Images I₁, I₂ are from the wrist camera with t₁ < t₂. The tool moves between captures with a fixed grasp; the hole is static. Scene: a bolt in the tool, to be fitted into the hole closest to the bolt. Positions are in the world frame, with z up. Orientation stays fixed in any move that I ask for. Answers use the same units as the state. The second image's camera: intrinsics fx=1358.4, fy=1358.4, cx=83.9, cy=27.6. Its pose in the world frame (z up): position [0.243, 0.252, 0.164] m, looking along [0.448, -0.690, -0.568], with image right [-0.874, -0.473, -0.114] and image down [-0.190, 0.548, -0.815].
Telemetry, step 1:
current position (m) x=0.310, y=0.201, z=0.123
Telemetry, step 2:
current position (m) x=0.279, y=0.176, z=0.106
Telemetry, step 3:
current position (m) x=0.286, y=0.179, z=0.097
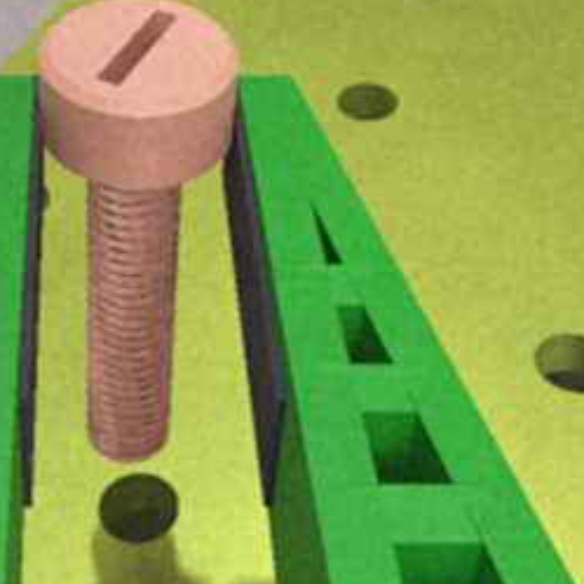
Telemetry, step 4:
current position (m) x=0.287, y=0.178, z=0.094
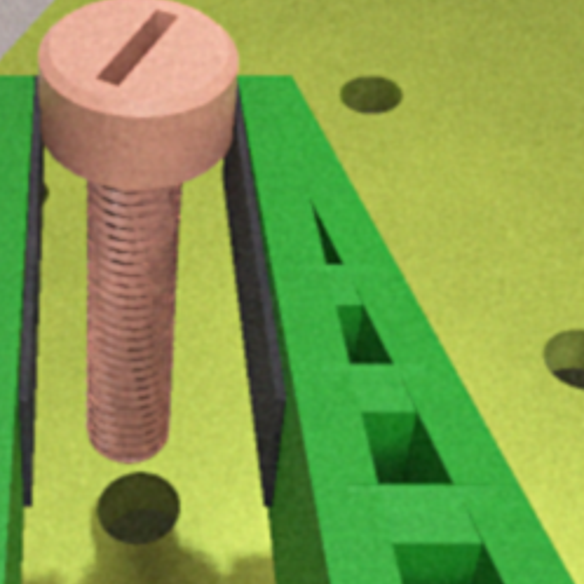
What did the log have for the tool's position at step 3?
x=0.286, y=0.179, z=0.097
